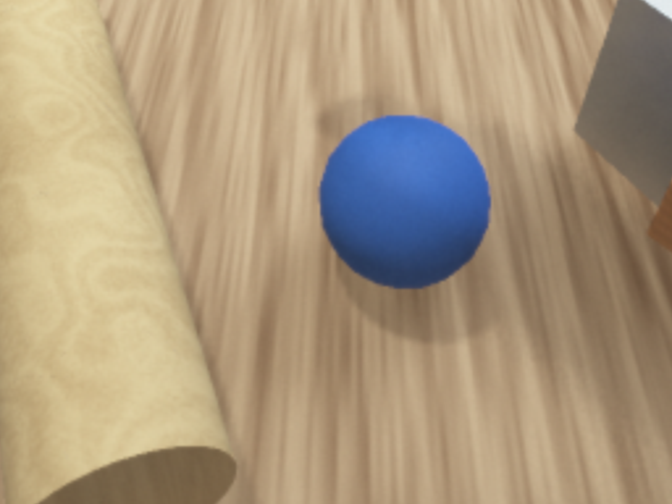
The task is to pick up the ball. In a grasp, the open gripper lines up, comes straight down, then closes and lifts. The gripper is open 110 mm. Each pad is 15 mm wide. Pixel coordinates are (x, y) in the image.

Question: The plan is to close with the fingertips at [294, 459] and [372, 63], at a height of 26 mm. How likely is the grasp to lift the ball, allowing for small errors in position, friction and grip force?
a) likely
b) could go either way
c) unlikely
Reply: b
